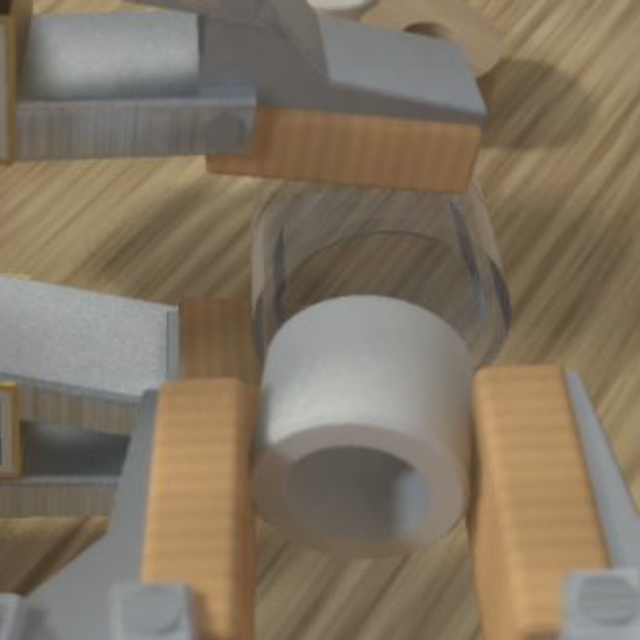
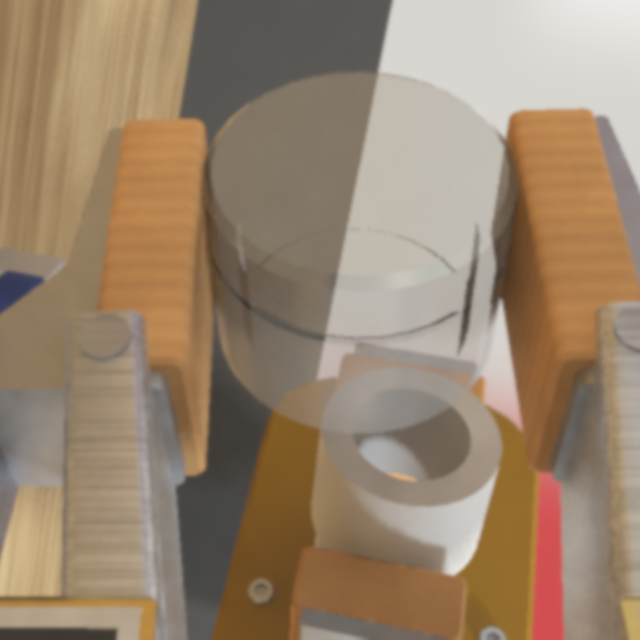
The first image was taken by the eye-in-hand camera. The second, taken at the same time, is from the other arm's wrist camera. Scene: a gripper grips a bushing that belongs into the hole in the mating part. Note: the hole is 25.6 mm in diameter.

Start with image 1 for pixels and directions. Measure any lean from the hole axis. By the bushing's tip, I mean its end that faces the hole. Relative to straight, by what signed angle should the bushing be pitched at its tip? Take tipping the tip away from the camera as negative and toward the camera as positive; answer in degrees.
-2.8°
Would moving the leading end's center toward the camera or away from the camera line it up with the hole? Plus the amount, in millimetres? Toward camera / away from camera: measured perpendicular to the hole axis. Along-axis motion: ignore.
Away, 8 mm
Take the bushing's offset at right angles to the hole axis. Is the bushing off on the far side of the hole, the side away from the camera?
No
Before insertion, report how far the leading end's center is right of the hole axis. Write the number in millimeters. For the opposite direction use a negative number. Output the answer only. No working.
-2
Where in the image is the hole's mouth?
(380, 327)
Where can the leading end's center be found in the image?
(368, 374)
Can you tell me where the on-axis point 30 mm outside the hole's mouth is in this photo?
(404, 508)
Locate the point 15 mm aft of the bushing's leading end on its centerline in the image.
(356, 480)
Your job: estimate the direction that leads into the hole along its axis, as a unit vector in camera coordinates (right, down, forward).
[0.01, -0.71, 0.70]
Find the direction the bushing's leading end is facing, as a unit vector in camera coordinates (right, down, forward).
[0.15, -0.76, 0.63]
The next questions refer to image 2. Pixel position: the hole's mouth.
(355, 317)
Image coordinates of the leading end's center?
(411, 432)
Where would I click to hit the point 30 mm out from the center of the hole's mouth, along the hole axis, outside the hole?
(352, 458)
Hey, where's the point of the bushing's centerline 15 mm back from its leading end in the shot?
(396, 508)
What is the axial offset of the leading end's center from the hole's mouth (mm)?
17 mm
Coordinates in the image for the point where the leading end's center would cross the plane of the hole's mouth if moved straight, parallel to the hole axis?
(418, 346)
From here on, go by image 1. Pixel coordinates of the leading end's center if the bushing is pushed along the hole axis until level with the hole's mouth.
(356, 278)
